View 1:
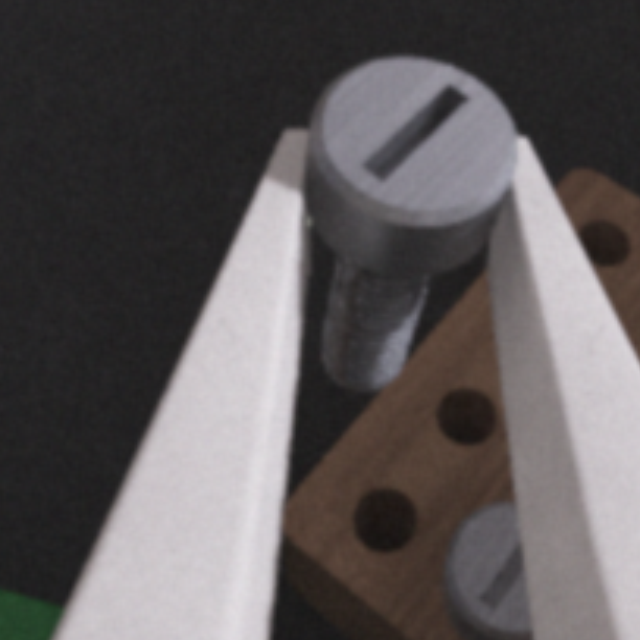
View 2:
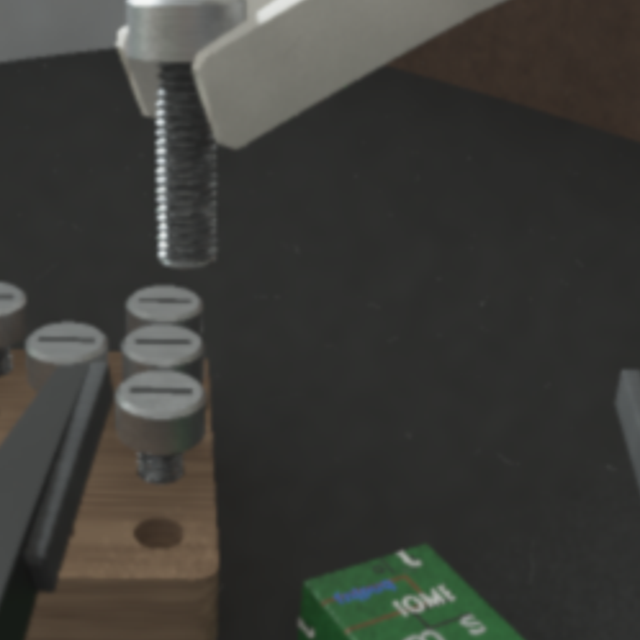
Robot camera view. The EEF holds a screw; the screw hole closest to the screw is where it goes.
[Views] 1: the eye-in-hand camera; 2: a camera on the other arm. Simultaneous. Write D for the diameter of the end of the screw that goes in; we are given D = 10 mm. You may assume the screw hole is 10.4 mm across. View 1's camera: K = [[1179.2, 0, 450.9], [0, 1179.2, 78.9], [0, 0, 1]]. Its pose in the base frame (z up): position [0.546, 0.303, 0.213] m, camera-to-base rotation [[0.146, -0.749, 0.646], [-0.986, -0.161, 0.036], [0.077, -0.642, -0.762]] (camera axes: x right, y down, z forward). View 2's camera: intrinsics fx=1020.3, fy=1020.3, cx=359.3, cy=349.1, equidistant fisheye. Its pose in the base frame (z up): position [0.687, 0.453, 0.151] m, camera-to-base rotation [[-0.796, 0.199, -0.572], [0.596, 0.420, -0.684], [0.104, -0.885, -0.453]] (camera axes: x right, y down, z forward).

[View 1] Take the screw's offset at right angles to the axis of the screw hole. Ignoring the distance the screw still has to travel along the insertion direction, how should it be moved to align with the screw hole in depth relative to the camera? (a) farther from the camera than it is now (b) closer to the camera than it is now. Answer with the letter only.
a

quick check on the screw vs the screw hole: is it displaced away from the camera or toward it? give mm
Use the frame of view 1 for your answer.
toward the camera, 2.1 mm

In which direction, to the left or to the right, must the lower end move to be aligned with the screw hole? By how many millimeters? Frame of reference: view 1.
4.6 mm right

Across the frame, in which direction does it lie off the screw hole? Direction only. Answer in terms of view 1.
left

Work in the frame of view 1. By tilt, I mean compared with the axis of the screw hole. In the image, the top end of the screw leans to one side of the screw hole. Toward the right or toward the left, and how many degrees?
Toward the right, 5.3°

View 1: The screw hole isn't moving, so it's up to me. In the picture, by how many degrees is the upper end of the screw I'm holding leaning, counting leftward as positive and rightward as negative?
-5.3°

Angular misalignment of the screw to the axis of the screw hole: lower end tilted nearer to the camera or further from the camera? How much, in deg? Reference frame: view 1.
0.1° further

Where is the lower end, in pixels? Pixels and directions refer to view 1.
(362, 354)

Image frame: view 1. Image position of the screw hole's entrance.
(385, 519)

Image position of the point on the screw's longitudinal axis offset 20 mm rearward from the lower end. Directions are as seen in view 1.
(383, 268)

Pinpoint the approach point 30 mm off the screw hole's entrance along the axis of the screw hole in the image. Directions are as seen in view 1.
(392, 442)

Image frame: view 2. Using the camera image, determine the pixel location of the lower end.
(188, 259)

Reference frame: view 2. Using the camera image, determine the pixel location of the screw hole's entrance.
(159, 533)

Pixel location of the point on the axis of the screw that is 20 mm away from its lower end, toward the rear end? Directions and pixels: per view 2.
(186, 142)

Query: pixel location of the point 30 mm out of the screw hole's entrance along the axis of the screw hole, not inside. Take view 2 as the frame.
(159, 403)

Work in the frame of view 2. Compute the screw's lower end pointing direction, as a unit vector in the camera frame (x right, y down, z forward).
[-0.04, 0.92, 0.39]

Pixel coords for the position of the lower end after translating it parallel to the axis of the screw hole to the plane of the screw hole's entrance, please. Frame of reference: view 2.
(181, 541)

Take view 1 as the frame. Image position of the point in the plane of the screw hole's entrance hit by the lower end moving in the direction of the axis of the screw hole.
(354, 531)

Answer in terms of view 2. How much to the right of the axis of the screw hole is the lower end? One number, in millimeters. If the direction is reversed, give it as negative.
4.4

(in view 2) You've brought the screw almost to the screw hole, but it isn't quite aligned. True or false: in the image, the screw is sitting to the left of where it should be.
False
